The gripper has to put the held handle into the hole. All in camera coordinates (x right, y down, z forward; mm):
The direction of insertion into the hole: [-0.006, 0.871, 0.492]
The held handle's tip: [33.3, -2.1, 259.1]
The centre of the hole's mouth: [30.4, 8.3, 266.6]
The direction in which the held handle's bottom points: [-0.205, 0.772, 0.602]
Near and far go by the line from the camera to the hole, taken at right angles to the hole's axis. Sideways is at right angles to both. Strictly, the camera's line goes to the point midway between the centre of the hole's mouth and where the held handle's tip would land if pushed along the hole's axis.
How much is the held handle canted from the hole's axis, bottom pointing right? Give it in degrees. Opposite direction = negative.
-12.5
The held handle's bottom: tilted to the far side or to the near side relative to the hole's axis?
far side
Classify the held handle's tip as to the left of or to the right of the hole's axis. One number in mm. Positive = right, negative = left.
2.9
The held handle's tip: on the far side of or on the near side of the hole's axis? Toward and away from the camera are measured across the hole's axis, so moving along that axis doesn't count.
near side
